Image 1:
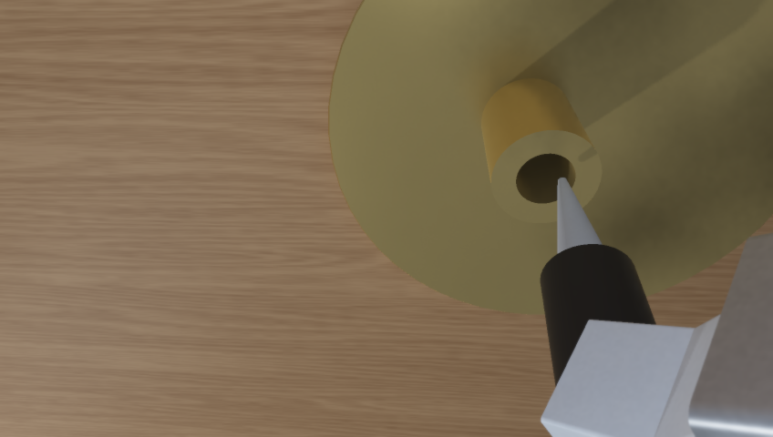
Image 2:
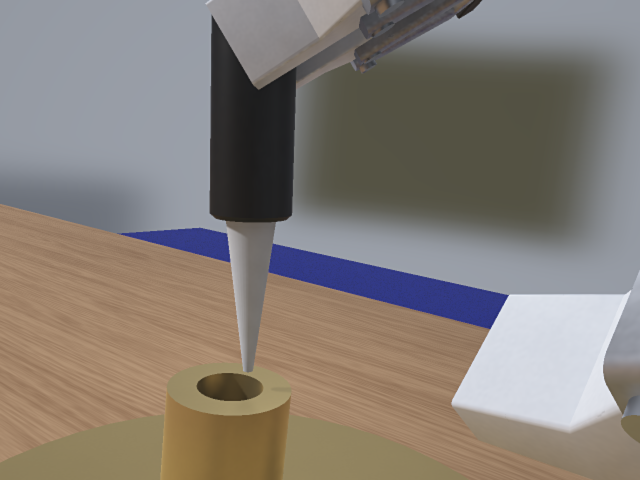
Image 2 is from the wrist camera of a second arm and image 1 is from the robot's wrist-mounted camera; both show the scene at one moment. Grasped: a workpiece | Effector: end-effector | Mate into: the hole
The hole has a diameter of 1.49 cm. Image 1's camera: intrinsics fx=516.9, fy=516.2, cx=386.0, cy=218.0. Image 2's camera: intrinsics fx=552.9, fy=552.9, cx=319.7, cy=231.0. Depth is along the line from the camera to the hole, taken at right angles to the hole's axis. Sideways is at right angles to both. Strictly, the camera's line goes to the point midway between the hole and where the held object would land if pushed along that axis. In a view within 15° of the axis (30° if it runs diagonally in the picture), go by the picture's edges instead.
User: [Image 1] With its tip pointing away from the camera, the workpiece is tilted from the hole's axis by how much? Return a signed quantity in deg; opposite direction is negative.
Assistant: -0.6
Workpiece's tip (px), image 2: [248, 370]
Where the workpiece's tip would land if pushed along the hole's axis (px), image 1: [559, 172]
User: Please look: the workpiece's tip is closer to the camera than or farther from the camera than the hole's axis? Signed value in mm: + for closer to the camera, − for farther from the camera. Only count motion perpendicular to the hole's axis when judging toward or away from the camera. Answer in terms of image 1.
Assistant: 1
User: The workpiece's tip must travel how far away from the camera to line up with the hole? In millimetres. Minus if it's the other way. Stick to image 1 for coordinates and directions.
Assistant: 1
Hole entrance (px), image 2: [230, 386]
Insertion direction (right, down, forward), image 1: [0.08, -0.57, 0.82]
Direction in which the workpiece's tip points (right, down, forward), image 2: [-0.04, 0.99, 0.14]
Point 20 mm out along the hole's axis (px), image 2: [237, 300]
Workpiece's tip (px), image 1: [562, 181]
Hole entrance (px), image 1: [545, 179]
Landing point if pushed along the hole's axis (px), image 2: [246, 387]
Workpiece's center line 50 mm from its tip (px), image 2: [252, 145]
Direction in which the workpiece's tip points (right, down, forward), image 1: [0.13, -0.60, 0.79]
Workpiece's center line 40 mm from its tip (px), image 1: [591, 295]
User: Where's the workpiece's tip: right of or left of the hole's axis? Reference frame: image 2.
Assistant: Right
